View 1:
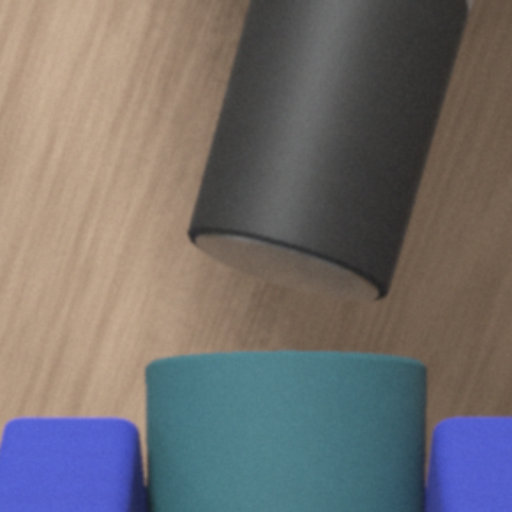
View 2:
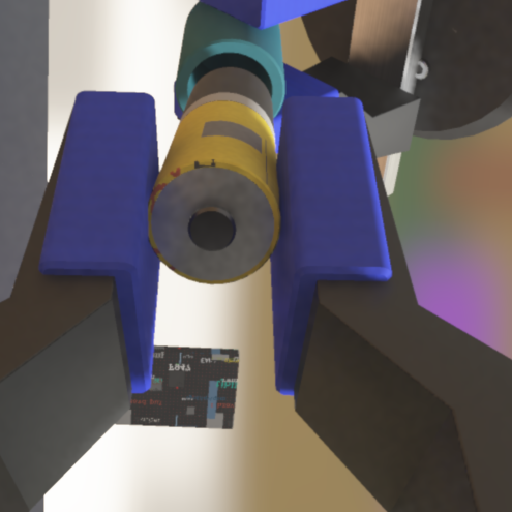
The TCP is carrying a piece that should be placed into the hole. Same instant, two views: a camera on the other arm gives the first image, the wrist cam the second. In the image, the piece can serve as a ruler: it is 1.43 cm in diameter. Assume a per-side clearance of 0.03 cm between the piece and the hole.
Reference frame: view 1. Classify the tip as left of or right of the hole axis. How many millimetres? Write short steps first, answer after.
Tip at [286, 270], hole at [286, 363]
Gap along the axis ≈ 6.2 mm
Pushed straight in, it lands at [286, 363]
Its miss has a component of 0.4 px right
Scale that way ≈ 14.5 px/mm
Offset = 0.4 / 14.5 = 0.0 mm
Answer: 0.0 mm
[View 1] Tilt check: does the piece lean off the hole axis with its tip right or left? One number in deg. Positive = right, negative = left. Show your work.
Tip at [286, 270]
10 mm back along its center line: [327, 124]
If it were straight, that would be at [286, 117]
The difference has a component of 40.8 px right
At about 14.86 px/mm, that's 40.8 / 14.86 = 2.7 mm
Its tail end leans asin(2.7 / 10) = 16° that way, so its tip points left
Answer: -16
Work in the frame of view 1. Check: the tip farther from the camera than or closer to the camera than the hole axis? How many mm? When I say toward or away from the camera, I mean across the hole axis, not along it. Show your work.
View 1: tip at [286, 270], hole at [286, 363]
View 2: tip at [230, 109], hole at [230, 91]
Let g be the gap along the axis, d the offset away from view 1's camera, and s the offset to the right in view 1
s ≈ 0.0 mm
In view 1 it looks 6.2 mm out along the axis: 1.0 g - 0.08 d = 6.2
In view 2 it looks 0.2 mm across the axis (right is positive): -1.0 d = 0.2
Solving: g = 6.2 mm, d = -0.2 mm
Answer: 0.2 mm closer
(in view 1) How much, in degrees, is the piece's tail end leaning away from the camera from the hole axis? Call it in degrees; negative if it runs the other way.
2
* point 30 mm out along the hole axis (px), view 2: [226, 193]
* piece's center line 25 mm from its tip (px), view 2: [223, 153]
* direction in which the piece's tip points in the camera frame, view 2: [0.03, -0.36, 0.93]
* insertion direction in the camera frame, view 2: [0.01, -0.60, 0.80]
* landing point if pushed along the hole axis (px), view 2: [230, 91]
